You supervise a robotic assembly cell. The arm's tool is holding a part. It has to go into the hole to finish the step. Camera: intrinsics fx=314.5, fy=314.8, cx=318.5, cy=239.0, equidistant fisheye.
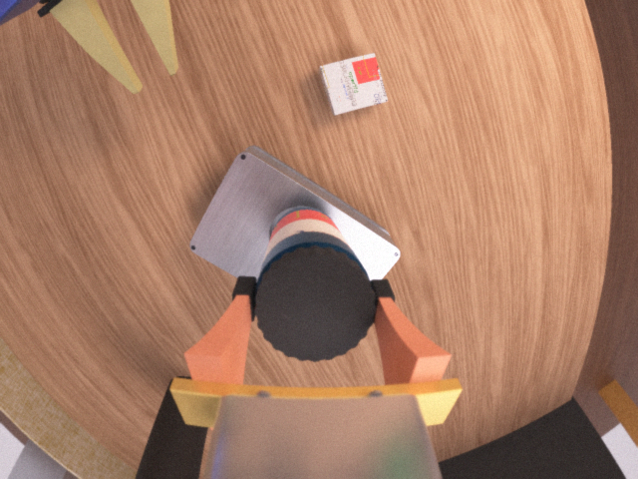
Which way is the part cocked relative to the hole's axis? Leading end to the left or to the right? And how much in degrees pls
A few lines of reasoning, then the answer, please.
Leading end at [305, 240]
50 mm back along its center line: [307, 257]
If it were straight, that would be at [305, 268]
The difference has a component of 2.3 px to the right
At about 1.43 px/mm, that's 2.3 / 1.43 = 1.6 mm
Its tail end leans asin(1.6 / 50) = 2° that way, so its leading end points to the left
So: 2 degrees left
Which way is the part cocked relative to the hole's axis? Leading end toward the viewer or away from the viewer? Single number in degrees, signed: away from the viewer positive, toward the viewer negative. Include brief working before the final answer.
If it were straight, the part would be seen about 24° from end-on
It's seen about 14° from end-on
Its tail end leans 24 - 14 = 10° toward the viewer, so its leading end points away from the viewer
So: 10
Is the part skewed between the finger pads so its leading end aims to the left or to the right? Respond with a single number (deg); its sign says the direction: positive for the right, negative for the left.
-2
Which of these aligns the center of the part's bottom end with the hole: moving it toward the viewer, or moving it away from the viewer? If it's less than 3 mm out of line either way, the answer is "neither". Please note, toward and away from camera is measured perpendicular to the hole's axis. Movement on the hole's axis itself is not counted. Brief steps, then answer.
Leading end at [305, 240], hole at [301, 237]
Gap along the axis ≈ 15.8 mm
Pushed straight in, it lands at [305, 233]
Its miss has a component of 4.1 px toward the viewer
Scale that way ≈ 1.03 px/mm
Offset = 4.1 / 1.03 = 4.0 mm
So: Away
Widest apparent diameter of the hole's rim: 65 px
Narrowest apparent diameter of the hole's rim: 59 px
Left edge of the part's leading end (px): [273, 239]
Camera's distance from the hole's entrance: 28.3 cm
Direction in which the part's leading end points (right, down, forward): [-0.08, -0.23, 0.97]
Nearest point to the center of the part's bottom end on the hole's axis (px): [300, 244]
